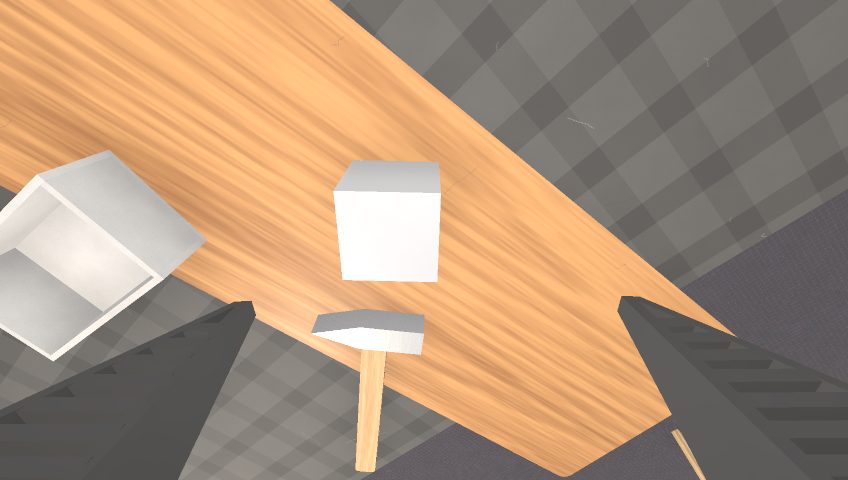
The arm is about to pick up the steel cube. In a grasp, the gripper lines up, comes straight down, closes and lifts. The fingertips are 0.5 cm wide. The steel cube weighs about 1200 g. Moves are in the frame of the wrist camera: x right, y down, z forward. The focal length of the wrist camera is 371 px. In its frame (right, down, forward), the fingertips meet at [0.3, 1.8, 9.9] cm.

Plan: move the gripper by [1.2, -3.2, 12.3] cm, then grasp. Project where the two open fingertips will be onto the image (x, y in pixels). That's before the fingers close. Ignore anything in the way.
[368, 216] and [530, 213]

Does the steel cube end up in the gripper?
No.

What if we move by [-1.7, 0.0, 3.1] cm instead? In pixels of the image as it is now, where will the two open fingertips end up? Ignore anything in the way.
[244, 292] and [521, 288]

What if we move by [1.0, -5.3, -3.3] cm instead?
[226, 46] and [775, 29]

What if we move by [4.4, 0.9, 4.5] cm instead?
[420, 309] and [674, 306]

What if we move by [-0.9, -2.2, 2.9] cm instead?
[265, 228] and [546, 223]
